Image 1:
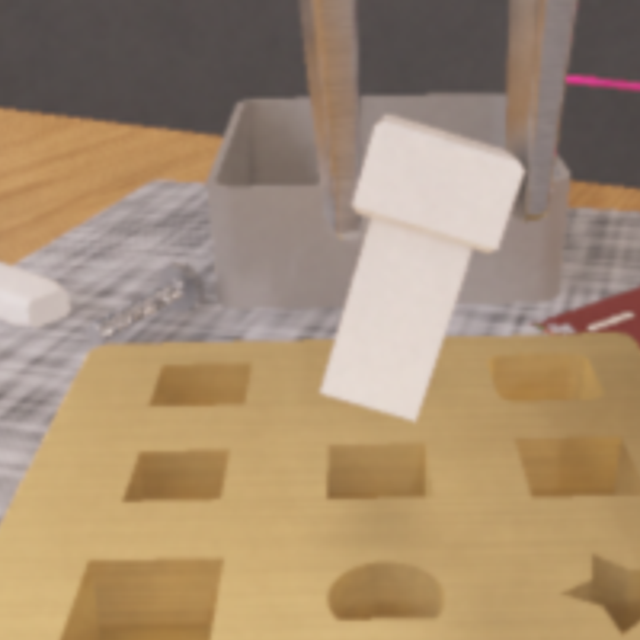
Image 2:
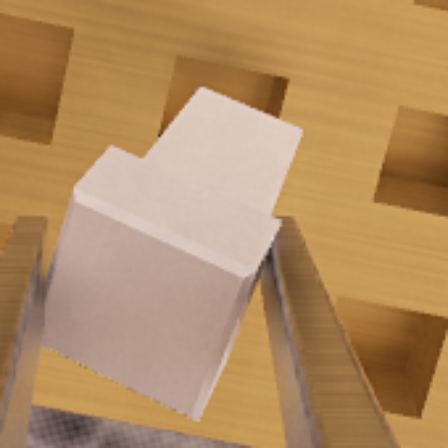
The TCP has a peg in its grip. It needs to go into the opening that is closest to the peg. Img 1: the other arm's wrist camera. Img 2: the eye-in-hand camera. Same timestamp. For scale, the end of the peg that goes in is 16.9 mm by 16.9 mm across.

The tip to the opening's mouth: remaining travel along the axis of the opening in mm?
17.2 mm
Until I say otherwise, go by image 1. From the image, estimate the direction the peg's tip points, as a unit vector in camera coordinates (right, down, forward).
[-0.28, 0.90, 0.34]
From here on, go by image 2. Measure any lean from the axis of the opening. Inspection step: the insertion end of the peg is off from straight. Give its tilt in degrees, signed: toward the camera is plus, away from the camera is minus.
2°
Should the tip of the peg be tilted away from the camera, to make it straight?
Yes
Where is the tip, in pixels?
(235, 153)
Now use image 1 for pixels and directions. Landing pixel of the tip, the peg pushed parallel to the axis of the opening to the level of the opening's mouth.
(371, 472)
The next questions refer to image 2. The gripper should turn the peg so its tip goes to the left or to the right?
So the tip goes to the left.
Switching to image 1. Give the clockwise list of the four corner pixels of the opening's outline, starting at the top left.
(327, 445), (425, 443), (433, 497), (326, 499)
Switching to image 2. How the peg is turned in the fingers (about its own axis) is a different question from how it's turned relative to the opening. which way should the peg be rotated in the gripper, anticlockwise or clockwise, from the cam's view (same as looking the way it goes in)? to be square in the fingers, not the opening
anticlockwise
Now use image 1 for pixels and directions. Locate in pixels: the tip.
(370, 391)
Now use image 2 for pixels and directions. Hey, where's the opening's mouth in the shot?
(220, 120)
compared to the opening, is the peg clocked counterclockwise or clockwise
clockwise
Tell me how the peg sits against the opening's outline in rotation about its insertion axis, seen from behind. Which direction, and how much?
Clockwise, 5 degrees
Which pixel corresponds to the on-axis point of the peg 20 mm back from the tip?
(197, 213)
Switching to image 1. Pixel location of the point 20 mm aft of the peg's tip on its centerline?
(403, 286)
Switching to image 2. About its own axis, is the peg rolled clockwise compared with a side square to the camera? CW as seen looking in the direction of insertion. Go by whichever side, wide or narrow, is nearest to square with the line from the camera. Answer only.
no
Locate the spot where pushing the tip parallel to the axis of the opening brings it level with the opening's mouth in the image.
(229, 116)
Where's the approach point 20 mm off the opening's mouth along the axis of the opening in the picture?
(226, 164)
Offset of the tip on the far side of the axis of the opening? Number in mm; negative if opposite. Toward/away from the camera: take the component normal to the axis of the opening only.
-0.4
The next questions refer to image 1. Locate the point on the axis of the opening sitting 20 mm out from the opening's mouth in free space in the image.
(377, 375)
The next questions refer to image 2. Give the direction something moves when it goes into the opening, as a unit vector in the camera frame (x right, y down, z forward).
[0.01, -0.25, 0.97]
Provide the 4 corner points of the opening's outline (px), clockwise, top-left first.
(176, 55), (289, 78), (262, 183), (152, 161)
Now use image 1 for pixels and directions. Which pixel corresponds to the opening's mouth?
(378, 470)
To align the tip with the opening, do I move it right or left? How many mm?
right, 1.3 mm
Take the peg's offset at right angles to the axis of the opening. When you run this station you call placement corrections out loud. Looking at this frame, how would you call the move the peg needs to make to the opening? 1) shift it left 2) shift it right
2
